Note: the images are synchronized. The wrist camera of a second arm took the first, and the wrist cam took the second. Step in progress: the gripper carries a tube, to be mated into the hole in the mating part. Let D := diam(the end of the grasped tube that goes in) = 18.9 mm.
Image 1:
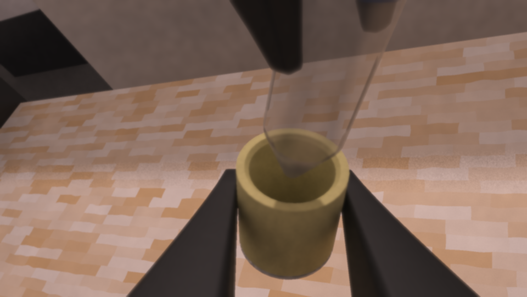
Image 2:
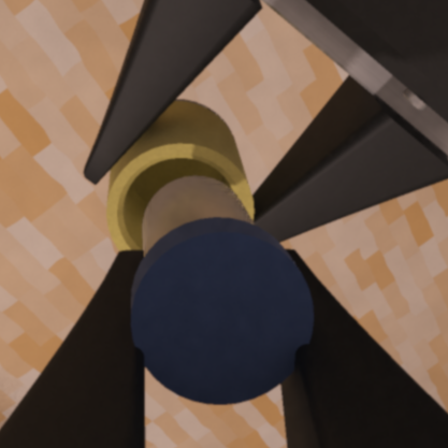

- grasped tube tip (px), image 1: (292, 170)
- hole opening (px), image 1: (292, 166)
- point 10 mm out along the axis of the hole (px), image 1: (294, 138)
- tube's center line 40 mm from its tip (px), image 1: (328, 48)
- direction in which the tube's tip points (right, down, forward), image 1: [-0.11, 0.59, 0.80]
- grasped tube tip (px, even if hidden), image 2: (189, 207)
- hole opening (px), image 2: (180, 213)
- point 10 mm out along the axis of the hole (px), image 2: (182, 234)
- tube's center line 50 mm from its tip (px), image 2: (211, 282)
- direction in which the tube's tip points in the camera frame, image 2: [-0.01, -0.24, 0.97]
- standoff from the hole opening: 1.0 mm
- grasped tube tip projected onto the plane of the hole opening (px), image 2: (189, 205)
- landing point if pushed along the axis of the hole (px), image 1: (291, 173)
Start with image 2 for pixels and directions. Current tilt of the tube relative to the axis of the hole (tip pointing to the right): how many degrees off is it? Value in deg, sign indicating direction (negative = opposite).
-2
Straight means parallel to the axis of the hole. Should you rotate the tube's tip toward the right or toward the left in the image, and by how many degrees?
Toward the right, 2°
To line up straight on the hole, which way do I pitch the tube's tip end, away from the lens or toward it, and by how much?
Toward the lens, 10°
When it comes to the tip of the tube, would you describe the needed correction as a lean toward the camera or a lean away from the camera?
Toward
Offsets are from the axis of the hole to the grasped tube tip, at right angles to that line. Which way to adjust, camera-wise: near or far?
Far.
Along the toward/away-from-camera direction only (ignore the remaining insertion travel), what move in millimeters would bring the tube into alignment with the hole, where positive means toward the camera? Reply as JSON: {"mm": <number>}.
{"mm": -1.6}
